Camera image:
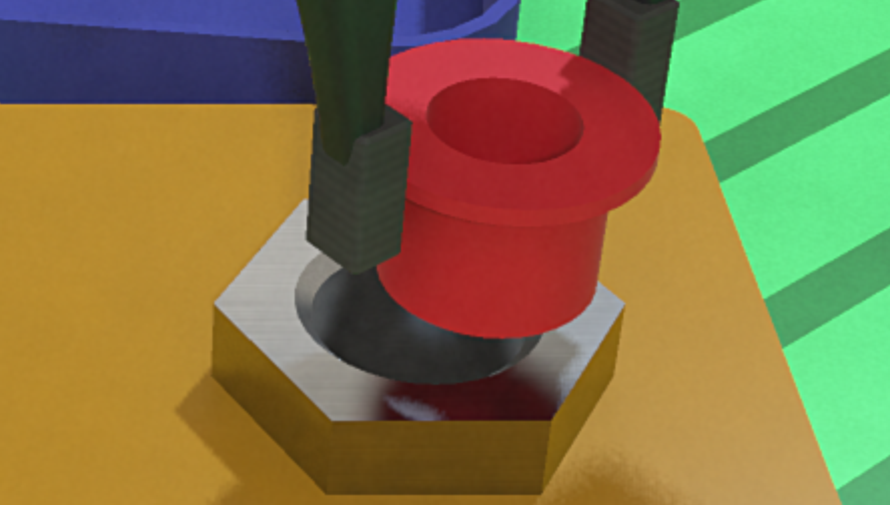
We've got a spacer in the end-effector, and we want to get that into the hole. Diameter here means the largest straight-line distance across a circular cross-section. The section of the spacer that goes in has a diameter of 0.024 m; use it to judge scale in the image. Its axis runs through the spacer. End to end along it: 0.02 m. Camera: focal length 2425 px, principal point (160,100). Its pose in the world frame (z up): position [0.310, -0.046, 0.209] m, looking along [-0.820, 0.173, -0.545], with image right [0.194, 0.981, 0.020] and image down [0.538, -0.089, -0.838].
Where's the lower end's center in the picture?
(486,269)
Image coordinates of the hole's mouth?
(420,303)
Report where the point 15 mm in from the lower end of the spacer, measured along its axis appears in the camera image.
(500,155)
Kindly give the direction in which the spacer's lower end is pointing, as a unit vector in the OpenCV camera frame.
[-0.02, 0.84, 0.55]
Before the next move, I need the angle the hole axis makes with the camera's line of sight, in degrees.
52.6°
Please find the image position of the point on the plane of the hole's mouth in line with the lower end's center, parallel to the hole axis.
(477,341)
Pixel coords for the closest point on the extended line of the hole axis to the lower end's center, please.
(427,231)
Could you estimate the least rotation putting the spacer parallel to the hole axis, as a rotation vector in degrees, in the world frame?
[0, 0, 0]
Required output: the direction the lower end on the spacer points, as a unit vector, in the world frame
[0.00, 0.00, -1.00]
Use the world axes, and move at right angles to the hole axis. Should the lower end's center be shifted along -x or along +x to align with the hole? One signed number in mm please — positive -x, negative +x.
7.8
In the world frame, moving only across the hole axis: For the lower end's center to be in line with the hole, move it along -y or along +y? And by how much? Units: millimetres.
-y, 4.4 mm
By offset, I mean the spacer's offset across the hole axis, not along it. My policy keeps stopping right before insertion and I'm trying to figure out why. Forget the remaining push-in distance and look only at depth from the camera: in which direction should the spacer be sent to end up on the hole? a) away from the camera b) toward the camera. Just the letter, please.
a
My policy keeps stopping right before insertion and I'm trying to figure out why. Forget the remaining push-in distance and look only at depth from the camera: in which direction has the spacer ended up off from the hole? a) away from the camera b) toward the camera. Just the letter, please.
b
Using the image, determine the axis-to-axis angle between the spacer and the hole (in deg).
0.2°
